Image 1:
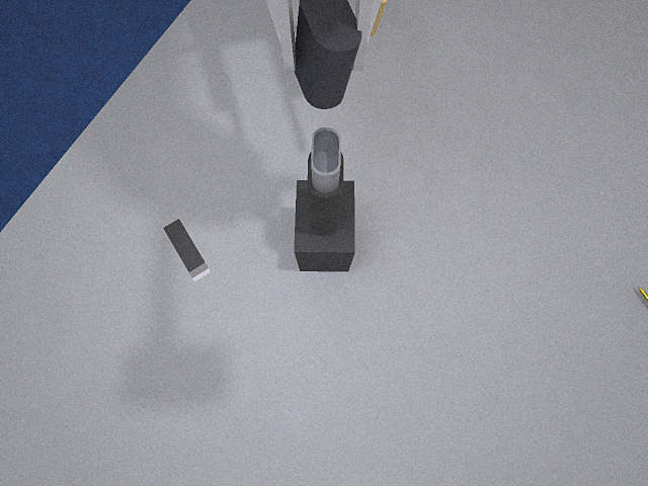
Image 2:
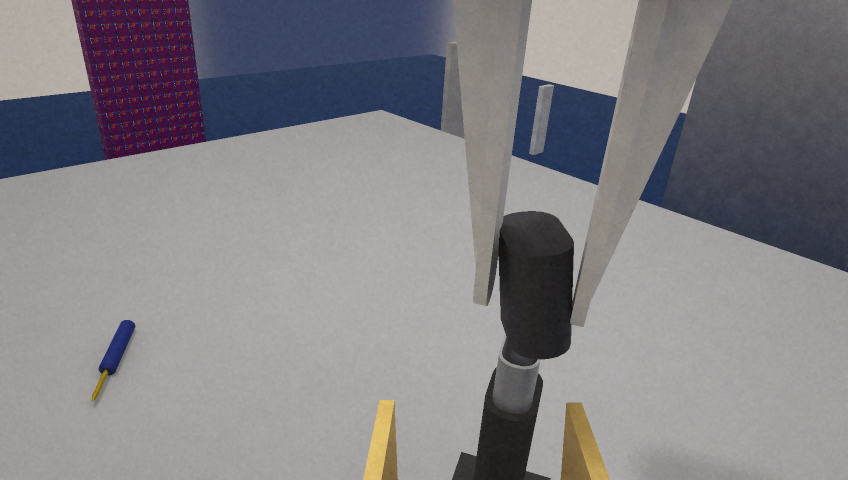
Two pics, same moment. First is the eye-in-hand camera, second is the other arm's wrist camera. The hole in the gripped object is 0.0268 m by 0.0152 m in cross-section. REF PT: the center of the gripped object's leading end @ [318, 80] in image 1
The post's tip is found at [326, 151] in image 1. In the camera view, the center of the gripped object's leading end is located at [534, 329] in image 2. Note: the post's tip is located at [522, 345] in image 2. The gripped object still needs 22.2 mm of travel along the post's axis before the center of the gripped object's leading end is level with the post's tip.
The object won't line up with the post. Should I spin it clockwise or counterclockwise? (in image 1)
Spin it 22° clockwise.
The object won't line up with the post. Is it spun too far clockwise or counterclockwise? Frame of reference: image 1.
It's spun 22° too far counterclockwise.
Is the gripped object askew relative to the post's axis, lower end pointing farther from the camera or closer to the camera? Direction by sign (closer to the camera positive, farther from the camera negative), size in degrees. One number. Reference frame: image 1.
0
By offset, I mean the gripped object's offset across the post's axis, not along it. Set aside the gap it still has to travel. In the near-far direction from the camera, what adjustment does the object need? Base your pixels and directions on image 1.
Move it nearer the camera.
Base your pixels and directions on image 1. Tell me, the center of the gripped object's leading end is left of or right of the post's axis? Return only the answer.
Left
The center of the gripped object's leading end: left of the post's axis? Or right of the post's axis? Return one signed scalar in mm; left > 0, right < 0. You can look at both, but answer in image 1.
+3.4
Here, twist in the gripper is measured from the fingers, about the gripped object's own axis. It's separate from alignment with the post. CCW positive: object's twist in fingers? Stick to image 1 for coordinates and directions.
+21°
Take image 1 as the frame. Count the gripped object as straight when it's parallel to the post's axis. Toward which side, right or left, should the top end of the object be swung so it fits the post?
left
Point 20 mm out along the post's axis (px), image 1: [326, 126]
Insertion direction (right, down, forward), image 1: [0.00, 0.27, 0.96]
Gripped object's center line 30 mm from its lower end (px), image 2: [533, 237]
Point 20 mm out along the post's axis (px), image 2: [530, 296]
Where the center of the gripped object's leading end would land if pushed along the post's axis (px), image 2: [523, 387]
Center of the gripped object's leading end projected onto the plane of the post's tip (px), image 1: [318, 112]
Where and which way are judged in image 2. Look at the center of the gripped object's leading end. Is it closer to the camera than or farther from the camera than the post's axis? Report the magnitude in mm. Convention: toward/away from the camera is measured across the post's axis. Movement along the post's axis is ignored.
Closer, 21.0 mm
